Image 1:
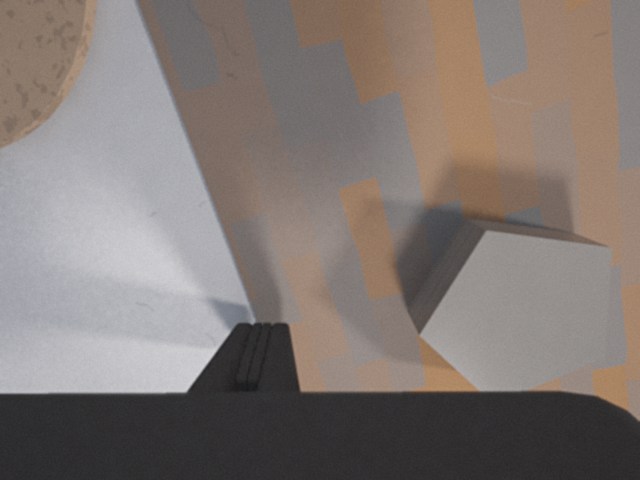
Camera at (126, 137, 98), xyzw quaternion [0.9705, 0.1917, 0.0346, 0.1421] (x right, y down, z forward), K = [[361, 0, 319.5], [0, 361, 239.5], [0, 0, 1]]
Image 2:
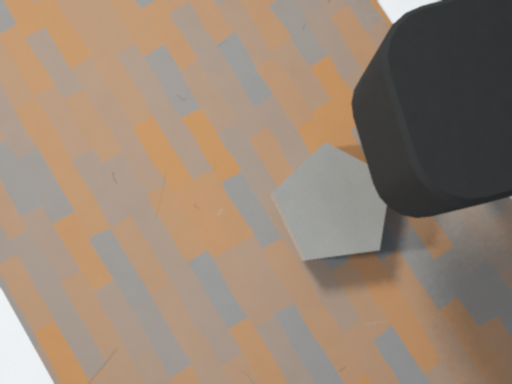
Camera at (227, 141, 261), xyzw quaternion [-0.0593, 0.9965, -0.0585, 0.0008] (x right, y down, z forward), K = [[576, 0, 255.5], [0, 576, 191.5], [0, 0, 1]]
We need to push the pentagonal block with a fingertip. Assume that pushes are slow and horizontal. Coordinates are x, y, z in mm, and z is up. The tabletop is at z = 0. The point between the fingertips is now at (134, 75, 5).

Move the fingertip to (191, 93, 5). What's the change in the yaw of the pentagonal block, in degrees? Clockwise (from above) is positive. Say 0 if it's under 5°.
-17

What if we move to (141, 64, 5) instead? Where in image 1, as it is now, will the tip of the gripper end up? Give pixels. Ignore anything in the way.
(272, 380)
